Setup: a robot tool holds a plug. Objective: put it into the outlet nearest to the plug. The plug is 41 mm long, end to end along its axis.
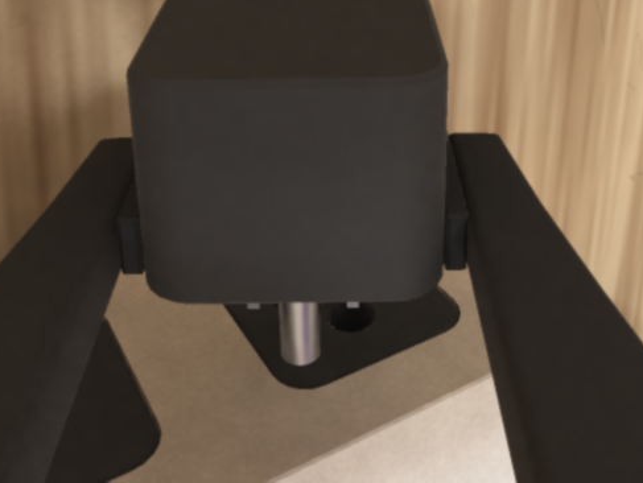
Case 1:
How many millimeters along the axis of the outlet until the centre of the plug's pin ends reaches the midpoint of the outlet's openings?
7 mm
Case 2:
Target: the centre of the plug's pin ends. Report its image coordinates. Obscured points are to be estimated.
(302,320)
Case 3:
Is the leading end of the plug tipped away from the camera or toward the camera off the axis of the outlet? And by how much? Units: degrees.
0°
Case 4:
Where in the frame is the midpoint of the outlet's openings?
(329,291)
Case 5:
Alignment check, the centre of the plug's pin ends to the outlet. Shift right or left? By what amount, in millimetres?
right, 4 mm
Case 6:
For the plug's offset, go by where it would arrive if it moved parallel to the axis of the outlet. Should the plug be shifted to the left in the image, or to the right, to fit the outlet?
It should be shifted to the right.
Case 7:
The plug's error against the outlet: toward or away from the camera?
Toward
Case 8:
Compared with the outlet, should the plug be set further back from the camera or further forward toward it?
Further back
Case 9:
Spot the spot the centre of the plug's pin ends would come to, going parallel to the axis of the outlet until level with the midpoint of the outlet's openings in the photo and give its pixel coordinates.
(304,366)
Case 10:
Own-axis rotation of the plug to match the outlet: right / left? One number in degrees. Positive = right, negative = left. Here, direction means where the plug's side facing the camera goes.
30
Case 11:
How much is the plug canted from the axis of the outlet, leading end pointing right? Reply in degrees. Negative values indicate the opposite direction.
0
